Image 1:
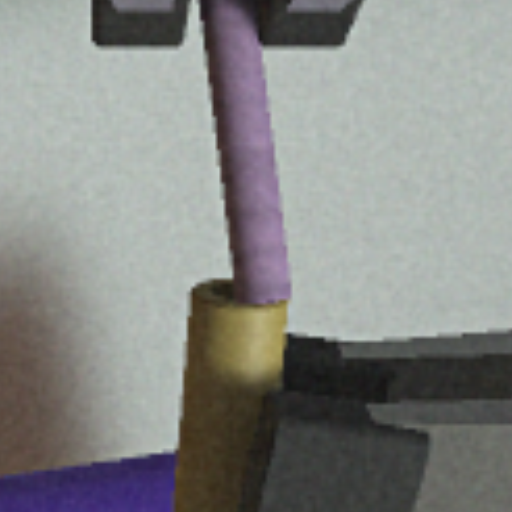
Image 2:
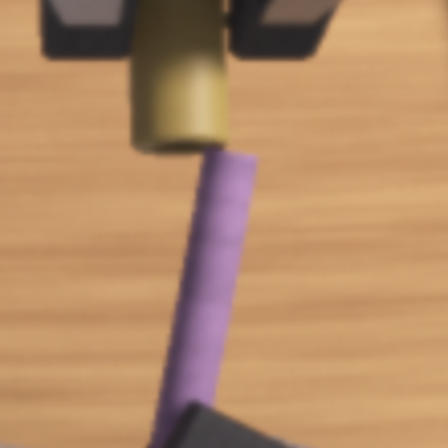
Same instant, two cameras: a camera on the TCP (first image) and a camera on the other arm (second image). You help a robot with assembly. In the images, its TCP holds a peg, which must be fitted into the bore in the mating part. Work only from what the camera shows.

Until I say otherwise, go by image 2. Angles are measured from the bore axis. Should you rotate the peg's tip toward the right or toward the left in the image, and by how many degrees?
Toward the left, 11°
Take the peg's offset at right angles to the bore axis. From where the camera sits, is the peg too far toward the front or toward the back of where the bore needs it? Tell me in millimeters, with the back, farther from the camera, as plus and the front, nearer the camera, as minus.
-1.4 mm
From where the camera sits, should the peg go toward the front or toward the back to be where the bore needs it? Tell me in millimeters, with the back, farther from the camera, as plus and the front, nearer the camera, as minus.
+1.4 mm
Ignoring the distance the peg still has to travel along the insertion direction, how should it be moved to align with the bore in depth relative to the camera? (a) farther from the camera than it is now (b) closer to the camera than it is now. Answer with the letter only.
a
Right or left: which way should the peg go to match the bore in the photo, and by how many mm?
Left, 5.2 mm
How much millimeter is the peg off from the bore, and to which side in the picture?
5.2 mm to the right
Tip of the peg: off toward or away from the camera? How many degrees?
Toward, 9°
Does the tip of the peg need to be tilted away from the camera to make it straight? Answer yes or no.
yes
